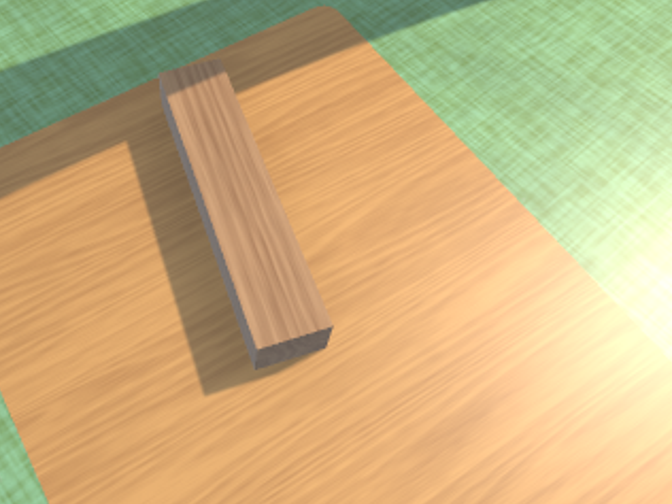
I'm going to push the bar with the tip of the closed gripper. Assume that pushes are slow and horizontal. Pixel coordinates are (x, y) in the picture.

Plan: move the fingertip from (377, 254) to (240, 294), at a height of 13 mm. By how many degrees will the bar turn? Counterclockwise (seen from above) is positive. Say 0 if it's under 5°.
-24
